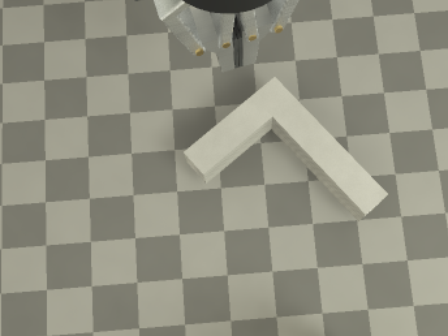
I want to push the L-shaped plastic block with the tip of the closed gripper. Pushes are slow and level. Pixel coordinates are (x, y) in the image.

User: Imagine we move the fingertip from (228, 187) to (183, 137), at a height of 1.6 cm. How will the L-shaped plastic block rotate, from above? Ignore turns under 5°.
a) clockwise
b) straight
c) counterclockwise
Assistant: a
